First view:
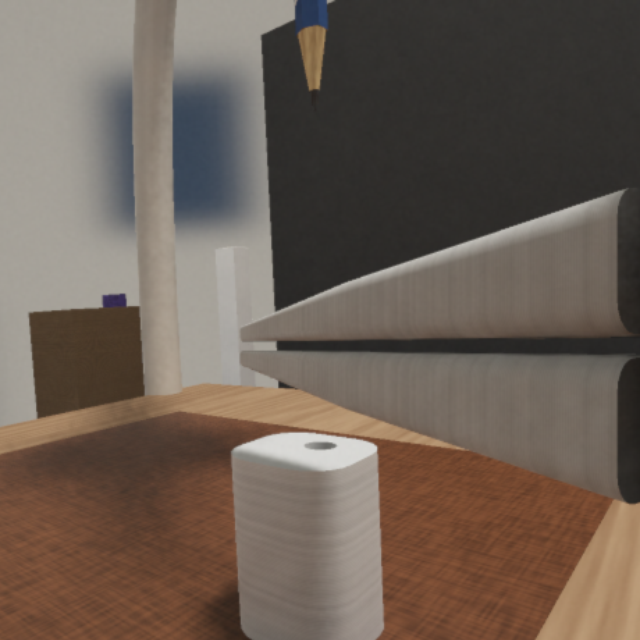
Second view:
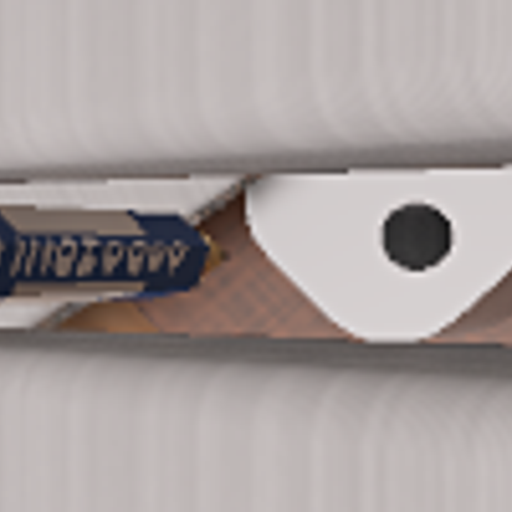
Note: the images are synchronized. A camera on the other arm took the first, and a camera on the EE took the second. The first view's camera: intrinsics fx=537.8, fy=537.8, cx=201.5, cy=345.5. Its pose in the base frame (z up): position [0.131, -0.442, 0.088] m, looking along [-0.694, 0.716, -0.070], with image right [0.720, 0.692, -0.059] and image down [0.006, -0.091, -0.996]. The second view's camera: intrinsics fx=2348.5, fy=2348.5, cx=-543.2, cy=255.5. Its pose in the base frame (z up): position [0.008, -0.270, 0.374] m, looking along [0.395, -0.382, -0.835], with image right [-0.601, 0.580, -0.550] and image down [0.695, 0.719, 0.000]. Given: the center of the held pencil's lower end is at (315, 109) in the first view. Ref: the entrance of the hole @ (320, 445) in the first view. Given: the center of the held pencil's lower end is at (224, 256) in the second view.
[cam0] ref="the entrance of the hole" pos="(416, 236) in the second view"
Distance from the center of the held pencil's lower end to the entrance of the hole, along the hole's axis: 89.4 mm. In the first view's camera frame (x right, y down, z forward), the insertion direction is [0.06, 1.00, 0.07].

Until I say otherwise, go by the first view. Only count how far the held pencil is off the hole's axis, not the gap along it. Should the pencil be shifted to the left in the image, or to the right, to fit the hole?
It should be shifted to the left.
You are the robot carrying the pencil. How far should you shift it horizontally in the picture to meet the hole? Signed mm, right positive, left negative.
-2.5 mm
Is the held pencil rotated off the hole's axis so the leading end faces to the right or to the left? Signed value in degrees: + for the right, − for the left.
0.0
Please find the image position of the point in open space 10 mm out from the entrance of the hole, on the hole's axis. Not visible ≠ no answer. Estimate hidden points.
(318, 409)
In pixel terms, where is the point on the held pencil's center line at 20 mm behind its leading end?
(311, 30)
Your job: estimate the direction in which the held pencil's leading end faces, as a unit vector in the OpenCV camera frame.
[0.06, 1.00, 0.07]
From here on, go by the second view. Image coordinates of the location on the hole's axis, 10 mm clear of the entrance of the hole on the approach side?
(400, 236)
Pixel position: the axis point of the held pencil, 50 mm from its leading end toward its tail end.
(54, 256)
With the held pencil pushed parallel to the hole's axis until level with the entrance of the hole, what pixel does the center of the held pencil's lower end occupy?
(414, 256)
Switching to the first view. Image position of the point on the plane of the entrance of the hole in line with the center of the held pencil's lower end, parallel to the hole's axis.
(329, 445)
